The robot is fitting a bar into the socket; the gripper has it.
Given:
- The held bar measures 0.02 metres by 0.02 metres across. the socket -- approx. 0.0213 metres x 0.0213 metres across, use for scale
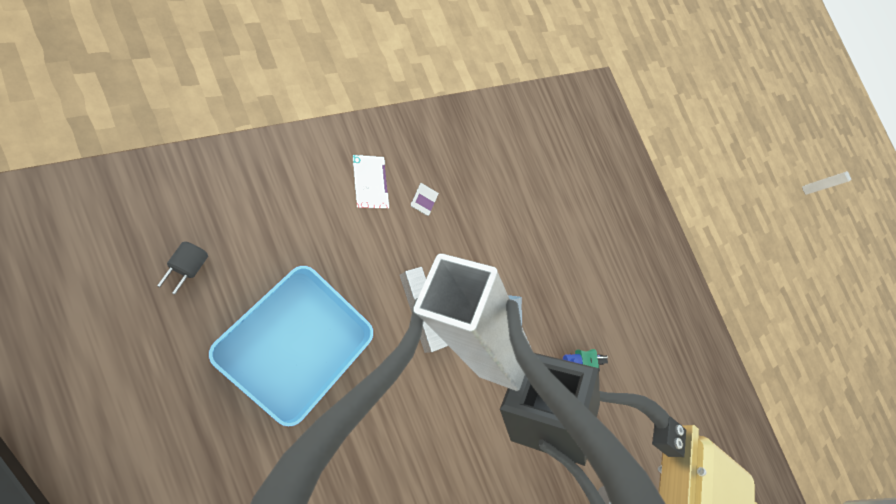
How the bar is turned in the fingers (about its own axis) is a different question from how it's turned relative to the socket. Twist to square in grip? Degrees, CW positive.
-20°

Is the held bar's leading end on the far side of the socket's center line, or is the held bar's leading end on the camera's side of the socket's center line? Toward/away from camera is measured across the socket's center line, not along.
far side

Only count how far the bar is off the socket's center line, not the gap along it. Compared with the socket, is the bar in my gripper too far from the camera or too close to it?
It's too far from the camera.

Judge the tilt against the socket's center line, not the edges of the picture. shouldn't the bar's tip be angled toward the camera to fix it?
yes

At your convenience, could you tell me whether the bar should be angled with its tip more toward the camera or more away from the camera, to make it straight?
Toward

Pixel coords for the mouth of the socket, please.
[551, 388]

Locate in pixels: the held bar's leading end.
[505, 362]

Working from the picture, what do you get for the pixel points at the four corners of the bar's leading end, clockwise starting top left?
[492, 335], [533, 348], [518, 391], [477, 376]

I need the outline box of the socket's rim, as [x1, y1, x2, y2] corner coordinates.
[523, 363, 580, 415]

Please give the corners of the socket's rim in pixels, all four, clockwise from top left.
[536, 363], [580, 374], [568, 415], [523, 402]

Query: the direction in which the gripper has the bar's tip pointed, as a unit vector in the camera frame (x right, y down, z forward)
[0.27, 0.45, 0.85]

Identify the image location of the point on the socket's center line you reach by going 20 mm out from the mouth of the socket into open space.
[547, 365]

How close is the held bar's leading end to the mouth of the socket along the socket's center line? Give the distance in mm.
20.0 mm

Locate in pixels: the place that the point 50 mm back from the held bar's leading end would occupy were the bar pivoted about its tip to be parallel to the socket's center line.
[484, 291]

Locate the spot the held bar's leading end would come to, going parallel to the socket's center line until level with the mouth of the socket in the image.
[511, 385]
